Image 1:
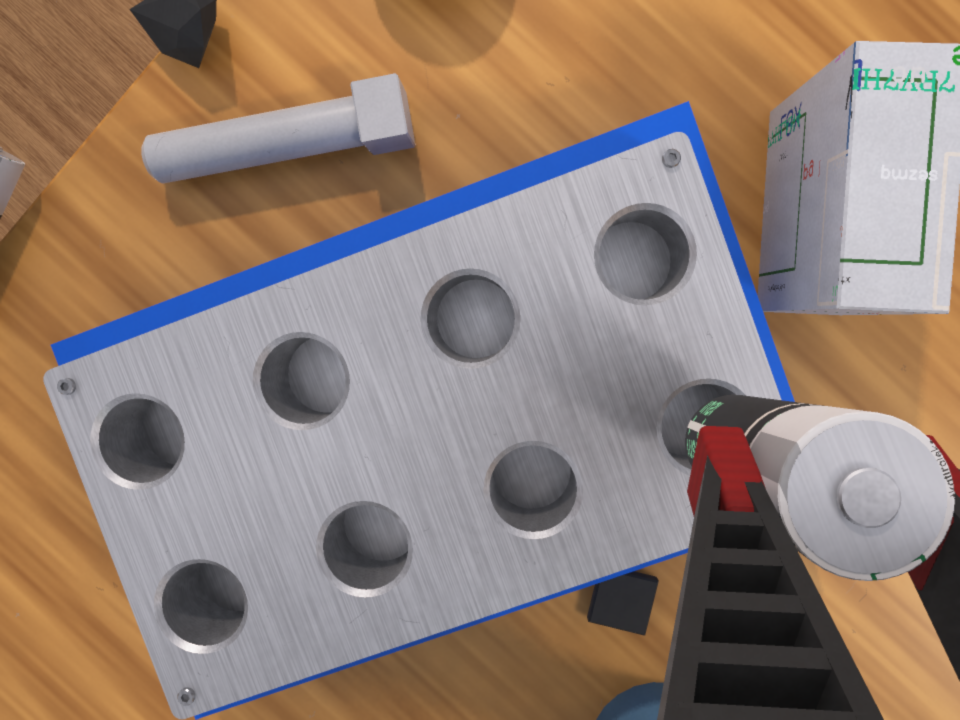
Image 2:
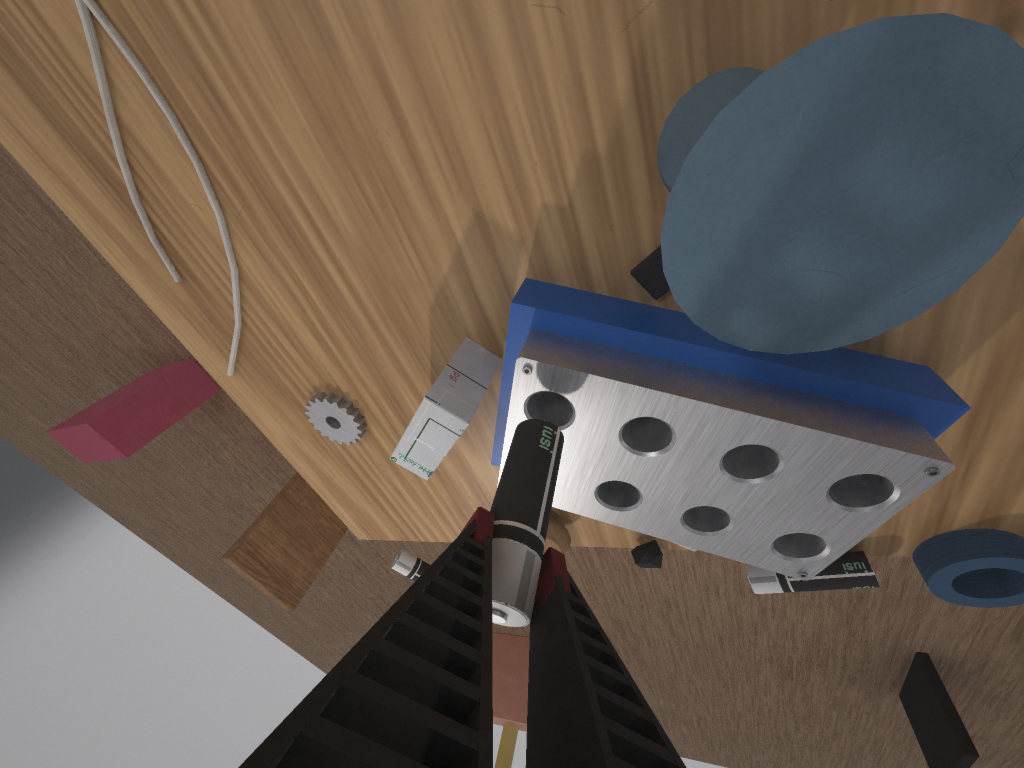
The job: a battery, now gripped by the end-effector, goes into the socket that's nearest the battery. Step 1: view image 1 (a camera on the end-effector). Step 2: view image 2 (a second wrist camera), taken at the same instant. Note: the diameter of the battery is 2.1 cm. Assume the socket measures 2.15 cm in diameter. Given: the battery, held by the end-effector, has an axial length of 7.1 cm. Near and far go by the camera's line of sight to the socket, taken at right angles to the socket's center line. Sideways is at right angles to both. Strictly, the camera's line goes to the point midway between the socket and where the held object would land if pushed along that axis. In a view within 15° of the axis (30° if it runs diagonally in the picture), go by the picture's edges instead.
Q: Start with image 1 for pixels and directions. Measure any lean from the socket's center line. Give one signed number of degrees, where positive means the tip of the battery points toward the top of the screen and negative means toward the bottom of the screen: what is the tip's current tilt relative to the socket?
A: -1.9
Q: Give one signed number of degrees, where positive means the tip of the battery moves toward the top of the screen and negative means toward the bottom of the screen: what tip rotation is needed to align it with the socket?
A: 1.9
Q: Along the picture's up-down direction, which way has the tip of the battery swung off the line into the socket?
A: Downward
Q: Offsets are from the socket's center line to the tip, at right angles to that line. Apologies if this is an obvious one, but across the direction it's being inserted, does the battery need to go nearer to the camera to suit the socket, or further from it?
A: nearer
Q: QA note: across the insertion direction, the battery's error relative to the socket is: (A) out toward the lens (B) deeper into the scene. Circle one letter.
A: B
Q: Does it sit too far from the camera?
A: Yes.
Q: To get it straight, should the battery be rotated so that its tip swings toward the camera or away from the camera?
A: Toward the camera
